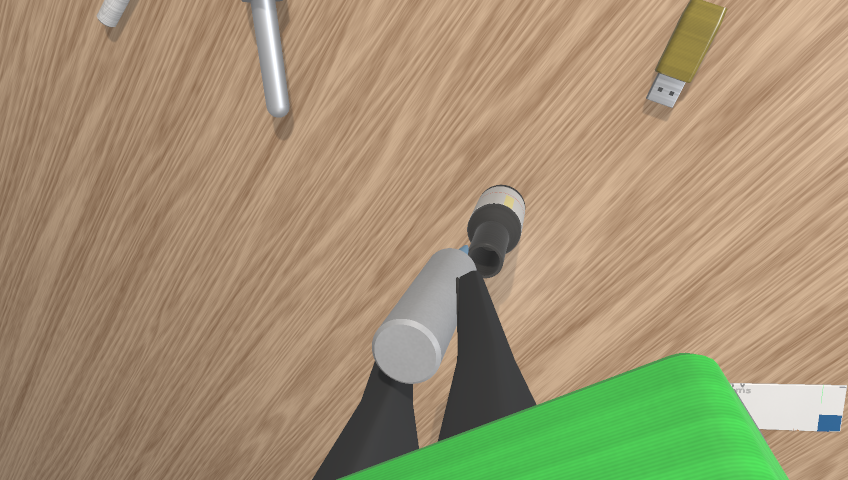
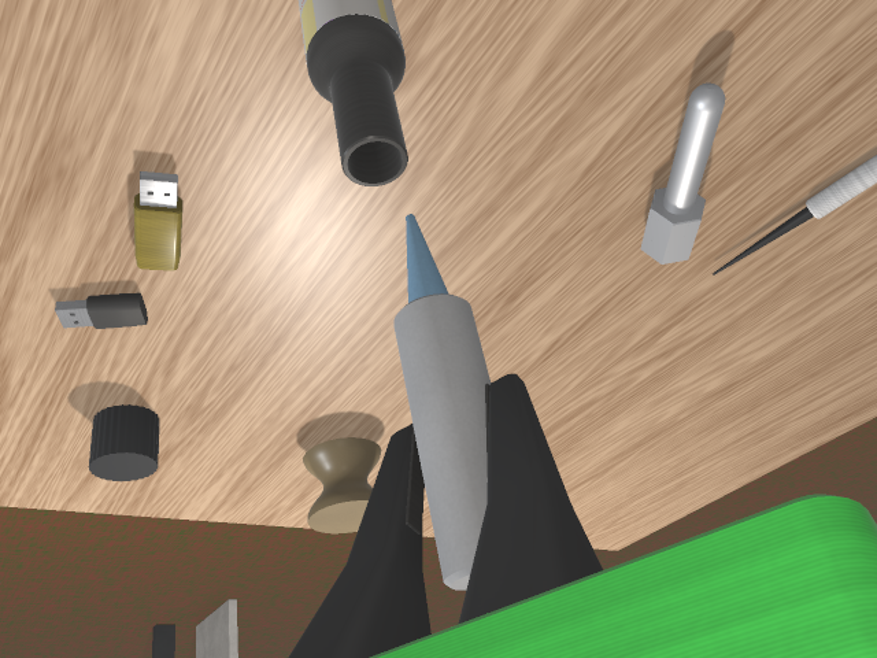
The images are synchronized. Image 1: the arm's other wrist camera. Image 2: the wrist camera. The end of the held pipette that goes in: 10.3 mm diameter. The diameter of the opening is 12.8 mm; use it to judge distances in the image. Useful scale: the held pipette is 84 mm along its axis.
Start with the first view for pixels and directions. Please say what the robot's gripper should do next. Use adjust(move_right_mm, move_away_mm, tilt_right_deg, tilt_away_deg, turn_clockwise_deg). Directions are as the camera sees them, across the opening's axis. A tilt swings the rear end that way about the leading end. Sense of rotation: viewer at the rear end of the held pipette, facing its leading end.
adjust(8.6, 7.1, 2, 4, 0)
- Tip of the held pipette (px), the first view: x=465, y=247
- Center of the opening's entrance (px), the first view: x=484, y=261
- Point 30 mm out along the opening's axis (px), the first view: x=473, y=294
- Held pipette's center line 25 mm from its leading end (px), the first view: x=453, y=269
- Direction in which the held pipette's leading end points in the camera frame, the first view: [0.25, -0.29, 0.93]
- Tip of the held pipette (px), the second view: x=410, y=216
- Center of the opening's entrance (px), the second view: x=375, y=163
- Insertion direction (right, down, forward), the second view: [-0.18, -0.81, 0.56]
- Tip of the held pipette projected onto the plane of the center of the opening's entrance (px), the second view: x=404, y=188
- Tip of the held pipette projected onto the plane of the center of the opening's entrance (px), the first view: x=469, y=238
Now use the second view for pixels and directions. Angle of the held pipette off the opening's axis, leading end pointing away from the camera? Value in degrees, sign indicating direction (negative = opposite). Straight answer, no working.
-4
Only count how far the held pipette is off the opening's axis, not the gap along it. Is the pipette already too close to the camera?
No
